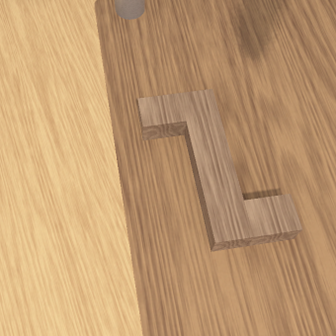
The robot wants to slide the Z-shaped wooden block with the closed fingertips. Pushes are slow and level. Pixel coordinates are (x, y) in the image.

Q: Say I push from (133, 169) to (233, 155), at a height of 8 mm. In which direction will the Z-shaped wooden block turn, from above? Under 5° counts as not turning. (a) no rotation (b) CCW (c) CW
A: c
